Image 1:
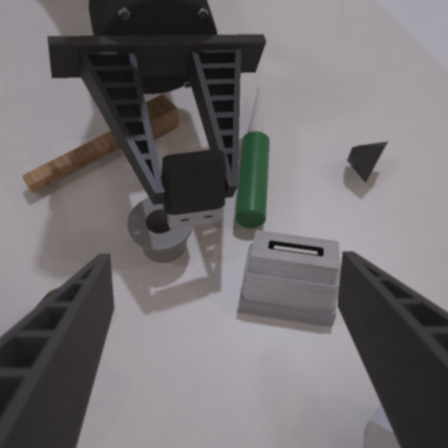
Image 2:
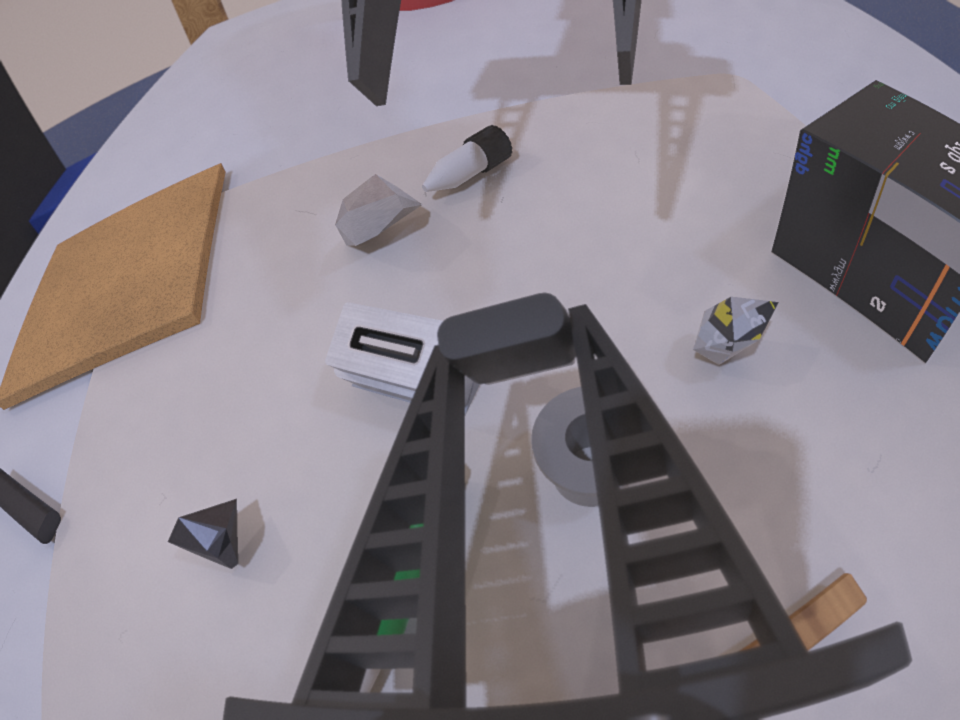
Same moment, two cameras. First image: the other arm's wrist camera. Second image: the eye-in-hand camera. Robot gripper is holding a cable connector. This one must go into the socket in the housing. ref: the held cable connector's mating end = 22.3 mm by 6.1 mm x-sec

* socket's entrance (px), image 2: (385, 344)
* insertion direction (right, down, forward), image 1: [-0.04, 0.81, 0.59]
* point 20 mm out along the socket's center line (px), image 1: (303, 207)
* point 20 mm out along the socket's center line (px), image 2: (349, 321)
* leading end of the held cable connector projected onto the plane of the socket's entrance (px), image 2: (534, 370)
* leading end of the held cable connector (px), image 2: (527, 363)
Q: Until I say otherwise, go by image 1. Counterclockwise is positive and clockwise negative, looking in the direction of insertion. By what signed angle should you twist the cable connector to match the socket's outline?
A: -27°
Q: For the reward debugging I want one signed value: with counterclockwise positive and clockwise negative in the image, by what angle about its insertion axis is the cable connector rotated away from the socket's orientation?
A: 27°
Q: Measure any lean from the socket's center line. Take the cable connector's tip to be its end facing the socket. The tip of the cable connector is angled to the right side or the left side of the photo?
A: It is angled to the right side.
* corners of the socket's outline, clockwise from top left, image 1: (269, 240), (323, 247), (323, 257), (267, 249)
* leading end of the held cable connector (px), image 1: (194, 221)
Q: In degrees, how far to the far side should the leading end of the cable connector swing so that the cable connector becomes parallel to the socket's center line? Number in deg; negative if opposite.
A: 0
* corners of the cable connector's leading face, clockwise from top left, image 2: (480, 362), (570, 340), (576, 364), (484, 386)
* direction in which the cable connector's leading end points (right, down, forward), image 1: [0.00, 0.81, 0.58]
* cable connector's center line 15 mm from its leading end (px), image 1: (194, 189)
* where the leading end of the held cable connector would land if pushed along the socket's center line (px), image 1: (193, 236)
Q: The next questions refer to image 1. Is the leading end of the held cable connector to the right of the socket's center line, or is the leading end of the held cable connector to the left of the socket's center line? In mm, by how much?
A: 43.0 mm left
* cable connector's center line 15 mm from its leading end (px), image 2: (514, 346)
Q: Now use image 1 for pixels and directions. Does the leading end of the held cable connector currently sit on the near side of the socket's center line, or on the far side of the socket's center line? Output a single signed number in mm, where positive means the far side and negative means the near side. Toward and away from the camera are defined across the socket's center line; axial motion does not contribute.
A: 0.9
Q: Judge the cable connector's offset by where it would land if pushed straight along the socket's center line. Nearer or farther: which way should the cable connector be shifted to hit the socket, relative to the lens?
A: Nearer
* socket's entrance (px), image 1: (295, 248)
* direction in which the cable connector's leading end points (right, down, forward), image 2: [0.26, 0.24, 0.93]
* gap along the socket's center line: 7.7 mm
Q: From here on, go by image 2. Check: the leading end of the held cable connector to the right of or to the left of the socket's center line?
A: right
